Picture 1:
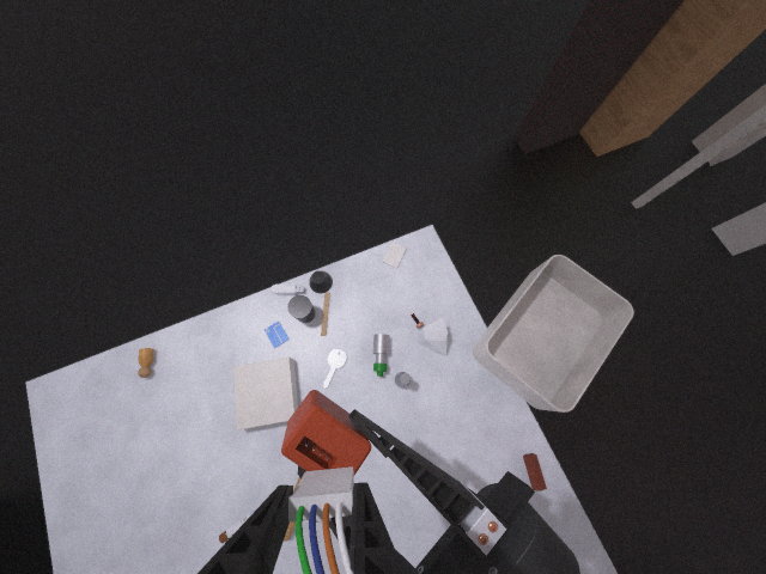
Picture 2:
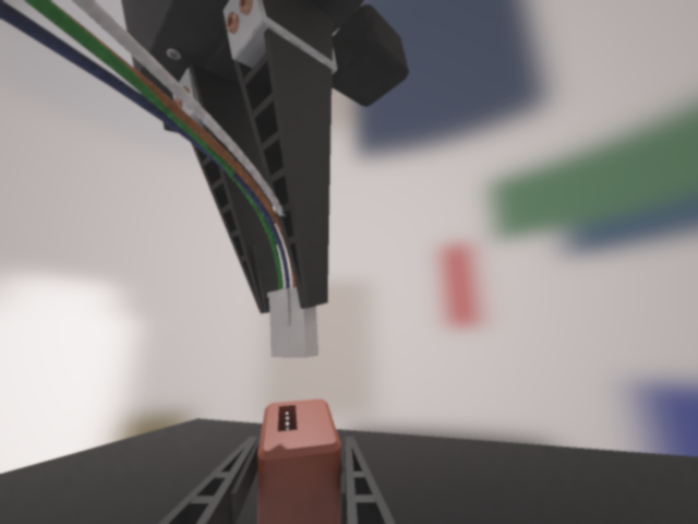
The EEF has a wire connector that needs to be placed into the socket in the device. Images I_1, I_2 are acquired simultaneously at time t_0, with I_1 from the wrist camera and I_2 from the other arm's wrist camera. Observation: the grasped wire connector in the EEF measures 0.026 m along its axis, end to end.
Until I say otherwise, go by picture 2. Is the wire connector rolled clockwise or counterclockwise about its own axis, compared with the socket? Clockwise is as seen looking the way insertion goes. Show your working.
Across its leading end, its midline runs from [287, 357] to [300, 355]
Matched to the socket, that would run from [285, 357] to [302, 355]
So it's rolled about 41° counterclockwise
=> counterclockwise
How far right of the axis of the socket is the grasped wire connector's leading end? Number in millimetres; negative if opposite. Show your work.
Leading end at [294, 356], socket at [287, 417]
Gap along the axis ≈ 25.6 mm
Pushed straight in, it lands at [293, 421]
Its miss has a component of 6.4 px right
Scale that way ≈ 2.58 px/mm
Offset = 6.4 / 2.58 = 2.5 mm
=> +2.5
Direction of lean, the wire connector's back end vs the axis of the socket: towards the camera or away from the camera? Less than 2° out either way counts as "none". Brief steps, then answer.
If it were straight, the wire connector would be seen about 74° from end-on
It's seen about 85° from end-on
Its back end leans 85 - 74 = 11° away from the camera, so its leading end points towards the camera
=> away
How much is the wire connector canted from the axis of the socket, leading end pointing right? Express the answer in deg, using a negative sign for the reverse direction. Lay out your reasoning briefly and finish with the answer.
Leading end at [294, 356]
20 mm back along its center line: [292, 304]
If it were straight, that would be at [294, 304]
The difference has a component of 2.2 px left
At about 2.59 px/mm, that's 2.2 / 2.59 = 0.8 mm
Its back end leans asin(0.8 / 20) = 2° that way, so its leading end points right
=> +2
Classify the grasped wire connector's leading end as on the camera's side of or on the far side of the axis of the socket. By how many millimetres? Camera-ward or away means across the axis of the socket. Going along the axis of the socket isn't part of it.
camera's side, 4.0 mm
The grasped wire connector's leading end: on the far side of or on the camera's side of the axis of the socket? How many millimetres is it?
camera's side, 4.0 mm
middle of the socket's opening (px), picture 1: [316, 453]
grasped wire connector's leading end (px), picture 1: [329, 477]
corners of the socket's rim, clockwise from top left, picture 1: [304, 435], [338, 458], [329, 471], [295, 448]
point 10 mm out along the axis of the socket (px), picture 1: [317, 462]
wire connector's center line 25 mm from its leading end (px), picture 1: [321, 505]
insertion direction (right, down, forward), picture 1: [-0.22, 0.08, 0.97]
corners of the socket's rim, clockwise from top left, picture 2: [278, 406], [295, 404], [297, 429], [277, 431]
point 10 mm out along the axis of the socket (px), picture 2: [287, 392]
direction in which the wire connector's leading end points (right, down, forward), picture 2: [0.07, 0.98, -0.16]
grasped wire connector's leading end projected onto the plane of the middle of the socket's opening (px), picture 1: [326, 453]
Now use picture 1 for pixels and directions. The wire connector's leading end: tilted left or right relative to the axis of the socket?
right
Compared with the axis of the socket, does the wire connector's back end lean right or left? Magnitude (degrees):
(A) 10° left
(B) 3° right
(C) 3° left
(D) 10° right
A
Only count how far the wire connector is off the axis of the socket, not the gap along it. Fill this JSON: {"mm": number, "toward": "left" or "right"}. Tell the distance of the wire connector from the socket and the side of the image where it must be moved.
{"mm": 4.6, "toward": "left"}
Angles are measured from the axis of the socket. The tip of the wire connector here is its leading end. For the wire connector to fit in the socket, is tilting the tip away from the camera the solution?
No
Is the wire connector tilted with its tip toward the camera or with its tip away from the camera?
It's tilted 6° with its tip away from the camera.
